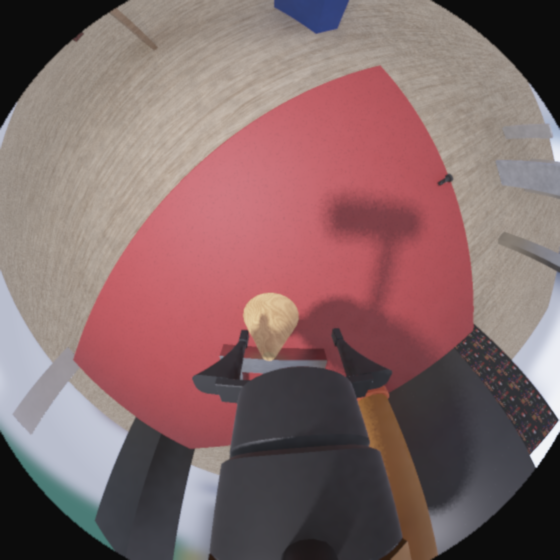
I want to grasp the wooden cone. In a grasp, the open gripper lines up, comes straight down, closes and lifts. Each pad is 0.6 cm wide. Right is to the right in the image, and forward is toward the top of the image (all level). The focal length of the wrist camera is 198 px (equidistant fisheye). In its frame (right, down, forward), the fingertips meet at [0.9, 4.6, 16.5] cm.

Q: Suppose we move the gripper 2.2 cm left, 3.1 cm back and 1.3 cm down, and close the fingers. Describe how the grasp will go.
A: It's held firmly, and lifts cleanly.
